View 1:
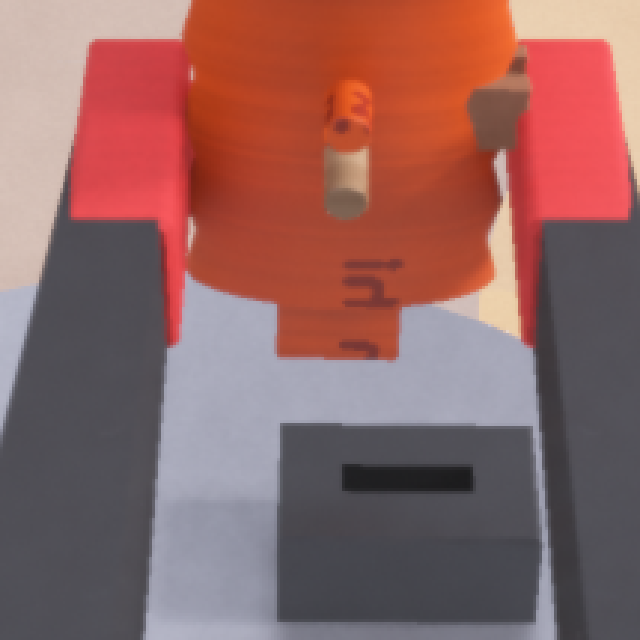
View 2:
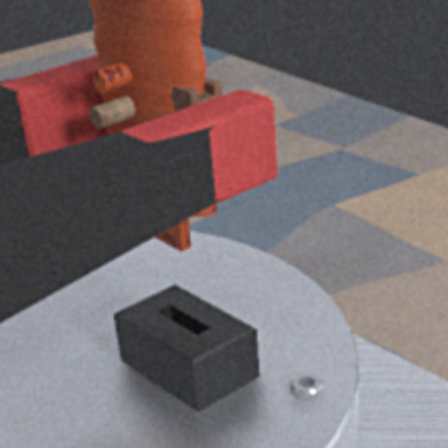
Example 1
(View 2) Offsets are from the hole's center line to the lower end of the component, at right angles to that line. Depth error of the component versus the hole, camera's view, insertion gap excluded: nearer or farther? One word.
farther
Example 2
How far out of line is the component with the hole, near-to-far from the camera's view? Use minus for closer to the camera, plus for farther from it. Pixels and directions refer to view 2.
+6 mm
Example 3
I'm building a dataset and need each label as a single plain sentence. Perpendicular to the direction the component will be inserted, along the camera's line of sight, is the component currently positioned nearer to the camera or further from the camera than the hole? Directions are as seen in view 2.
It is positioned further from the camera.
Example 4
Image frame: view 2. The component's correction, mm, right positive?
1 mm
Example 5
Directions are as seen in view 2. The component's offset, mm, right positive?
-1 mm
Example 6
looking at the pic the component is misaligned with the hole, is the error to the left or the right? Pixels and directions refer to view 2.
to the left
